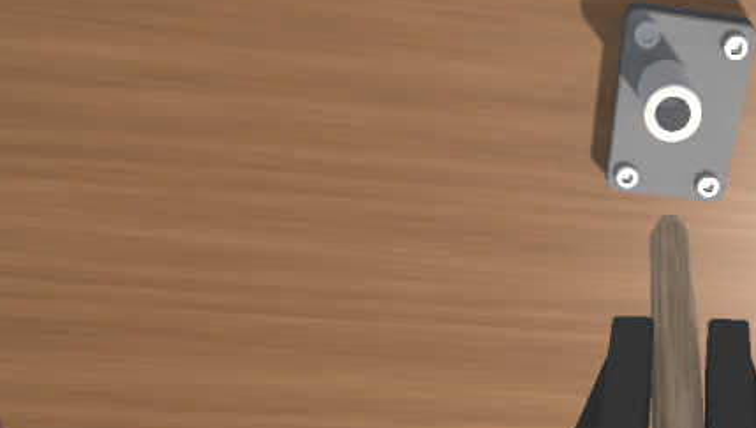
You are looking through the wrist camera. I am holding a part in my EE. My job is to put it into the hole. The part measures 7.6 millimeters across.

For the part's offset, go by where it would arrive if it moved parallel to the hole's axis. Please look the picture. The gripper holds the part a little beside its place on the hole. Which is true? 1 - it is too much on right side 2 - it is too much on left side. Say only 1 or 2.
2

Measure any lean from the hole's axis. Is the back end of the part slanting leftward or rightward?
It slants leftward.

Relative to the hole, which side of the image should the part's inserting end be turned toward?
Left

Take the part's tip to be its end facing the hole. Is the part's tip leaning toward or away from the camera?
It's leaning toward the camera.

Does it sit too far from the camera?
Yes.
